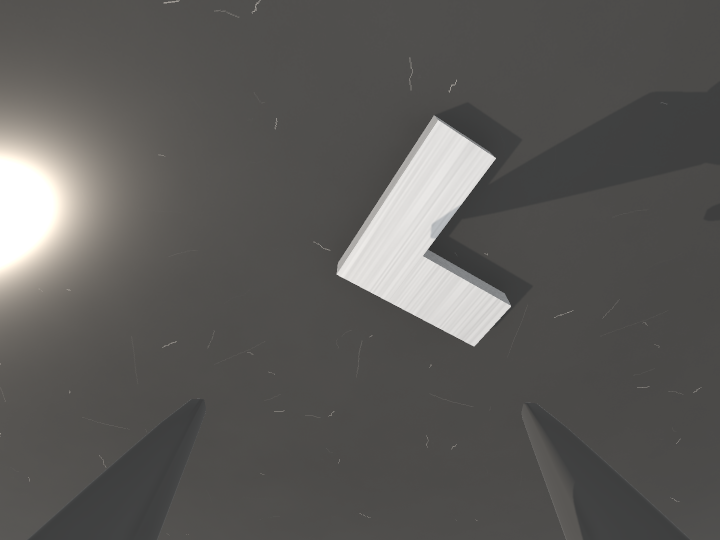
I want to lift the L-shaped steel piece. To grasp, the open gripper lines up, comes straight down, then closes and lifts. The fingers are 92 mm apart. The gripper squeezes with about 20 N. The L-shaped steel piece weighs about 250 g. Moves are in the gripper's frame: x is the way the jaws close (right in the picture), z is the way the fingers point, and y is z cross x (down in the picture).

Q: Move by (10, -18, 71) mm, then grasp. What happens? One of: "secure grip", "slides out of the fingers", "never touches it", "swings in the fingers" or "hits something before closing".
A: secure grip

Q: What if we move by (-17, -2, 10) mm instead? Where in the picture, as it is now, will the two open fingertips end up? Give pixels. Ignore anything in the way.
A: (159, 375) and (459, 378)

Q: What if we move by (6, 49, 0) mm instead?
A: (246, 508) and (515, 512)

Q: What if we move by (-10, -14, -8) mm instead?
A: (148, 387) and (504, 391)

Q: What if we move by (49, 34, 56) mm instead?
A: (369, 368) and (580, 370)
